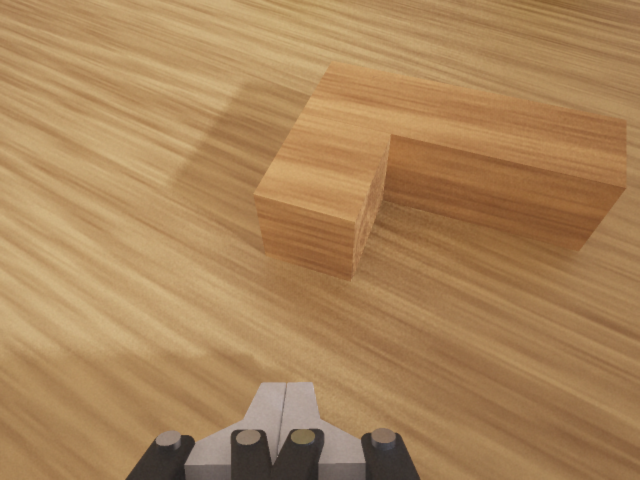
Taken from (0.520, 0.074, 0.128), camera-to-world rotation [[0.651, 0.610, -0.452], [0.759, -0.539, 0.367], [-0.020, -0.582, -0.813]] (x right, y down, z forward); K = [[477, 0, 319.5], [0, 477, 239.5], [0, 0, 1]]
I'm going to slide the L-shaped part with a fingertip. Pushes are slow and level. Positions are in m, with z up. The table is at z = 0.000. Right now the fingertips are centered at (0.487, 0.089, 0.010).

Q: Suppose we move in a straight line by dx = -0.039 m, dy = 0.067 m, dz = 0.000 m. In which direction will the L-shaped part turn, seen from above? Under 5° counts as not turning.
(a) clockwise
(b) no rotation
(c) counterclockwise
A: a
